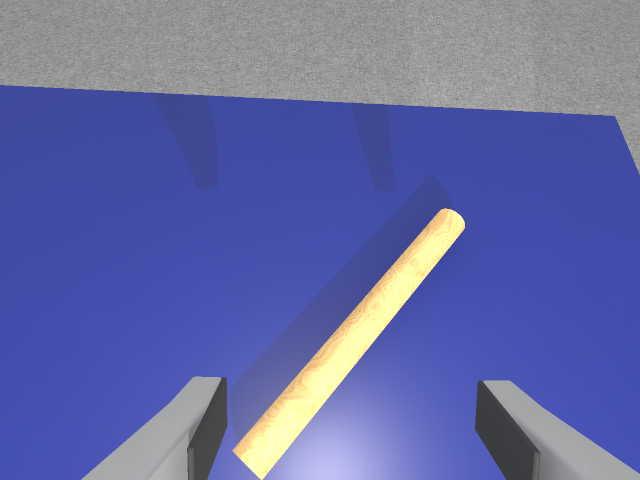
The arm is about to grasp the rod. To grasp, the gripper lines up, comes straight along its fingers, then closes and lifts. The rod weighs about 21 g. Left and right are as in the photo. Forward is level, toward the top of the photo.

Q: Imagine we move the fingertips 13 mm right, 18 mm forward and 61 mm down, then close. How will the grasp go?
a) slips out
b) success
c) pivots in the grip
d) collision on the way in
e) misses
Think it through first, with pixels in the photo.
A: Open fingertips: (283, 391) and (456, 393)
Their height above the table: 5 mm
Way in: a finger hits the rod at (268, 433).
Answer: d

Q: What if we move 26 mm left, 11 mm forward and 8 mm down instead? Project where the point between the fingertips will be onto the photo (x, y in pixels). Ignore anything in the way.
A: (272, 375)

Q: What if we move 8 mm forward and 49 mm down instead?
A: (342, 411)
